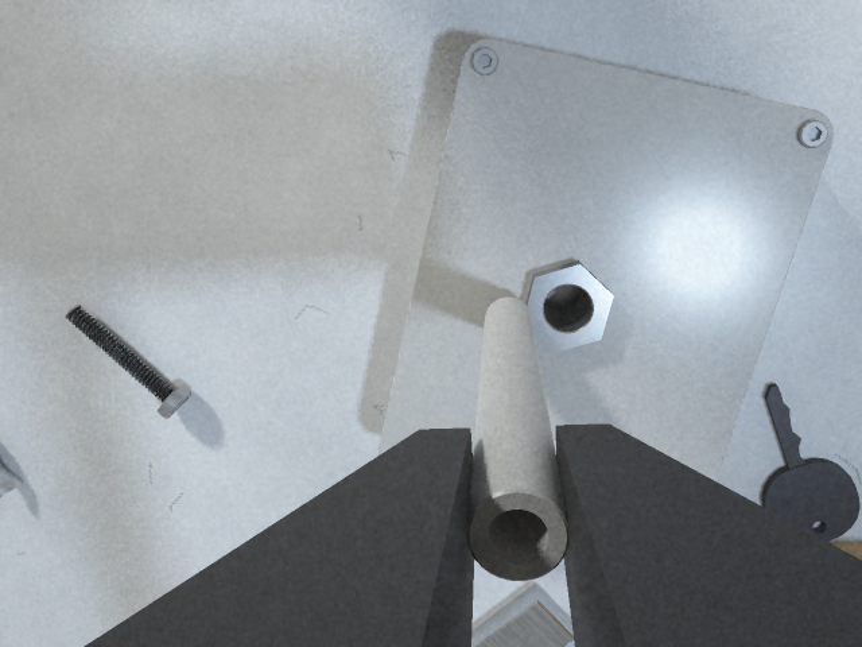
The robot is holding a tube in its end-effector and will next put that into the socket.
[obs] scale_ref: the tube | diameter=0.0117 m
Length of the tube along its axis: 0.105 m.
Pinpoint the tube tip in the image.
[508, 319]

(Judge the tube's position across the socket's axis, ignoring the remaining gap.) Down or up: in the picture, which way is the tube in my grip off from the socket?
down

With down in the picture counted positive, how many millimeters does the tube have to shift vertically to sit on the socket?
-2.8 mm

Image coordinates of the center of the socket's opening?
[568, 308]

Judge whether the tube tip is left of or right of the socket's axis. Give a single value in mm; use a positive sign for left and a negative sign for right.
14.8

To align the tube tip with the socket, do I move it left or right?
Right

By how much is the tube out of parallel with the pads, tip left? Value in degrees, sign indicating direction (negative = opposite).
0

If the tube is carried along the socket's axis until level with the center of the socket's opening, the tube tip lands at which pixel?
[508, 318]

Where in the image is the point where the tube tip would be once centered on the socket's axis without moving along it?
[568, 310]

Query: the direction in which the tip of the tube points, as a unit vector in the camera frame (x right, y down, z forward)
[0.09, -0.24, 0.97]

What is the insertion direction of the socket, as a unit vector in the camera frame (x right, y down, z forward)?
[0.09, -0.24, 0.97]

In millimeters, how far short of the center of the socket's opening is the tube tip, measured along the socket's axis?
Unclear from nearly end-on: about 0 to 16 mm. A look from the side would help.

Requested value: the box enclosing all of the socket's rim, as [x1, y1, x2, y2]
[544, 285, 592, 331]

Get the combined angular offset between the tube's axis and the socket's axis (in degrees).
0°
